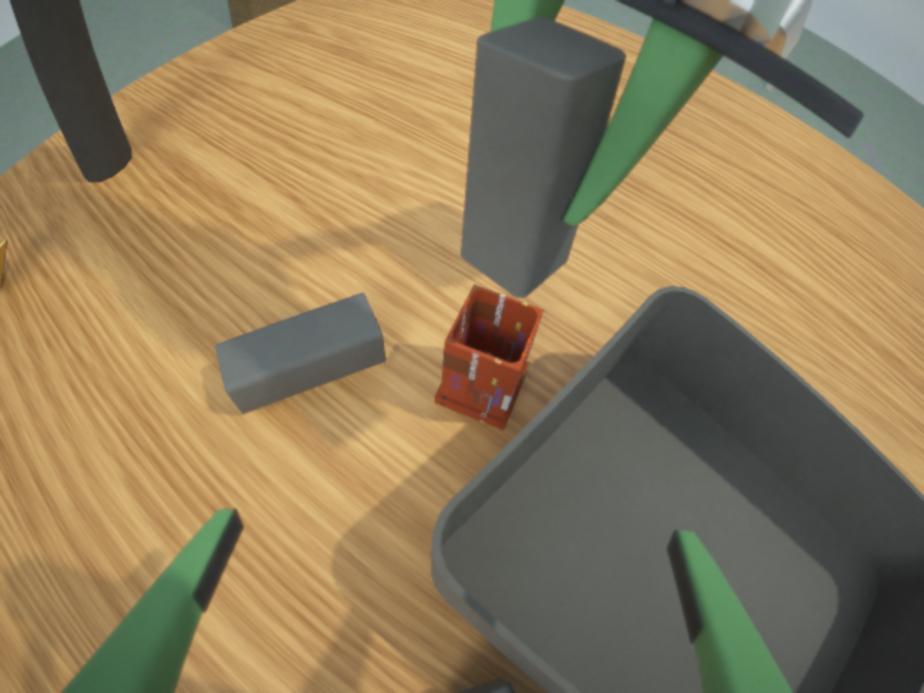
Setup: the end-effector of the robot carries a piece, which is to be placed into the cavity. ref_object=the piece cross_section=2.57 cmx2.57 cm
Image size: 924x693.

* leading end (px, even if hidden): (514, 256)
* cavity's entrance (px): (496, 324)
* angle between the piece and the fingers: 18.4°
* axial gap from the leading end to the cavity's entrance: 38 mm
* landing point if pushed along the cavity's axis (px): (499, 325)

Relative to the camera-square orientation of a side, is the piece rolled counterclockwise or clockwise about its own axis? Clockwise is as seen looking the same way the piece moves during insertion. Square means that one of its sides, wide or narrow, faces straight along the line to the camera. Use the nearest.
clockwise

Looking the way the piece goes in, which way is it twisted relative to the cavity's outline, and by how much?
Clockwise, 21.3°

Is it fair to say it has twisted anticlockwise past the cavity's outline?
No

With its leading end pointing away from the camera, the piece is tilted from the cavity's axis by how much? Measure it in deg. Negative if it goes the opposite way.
-1.4

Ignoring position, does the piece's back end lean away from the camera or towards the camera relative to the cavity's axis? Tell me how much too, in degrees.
away, 1.4°

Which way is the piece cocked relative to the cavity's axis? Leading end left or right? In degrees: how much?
right, 0.9°

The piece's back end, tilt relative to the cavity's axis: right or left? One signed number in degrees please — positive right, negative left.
-0.9
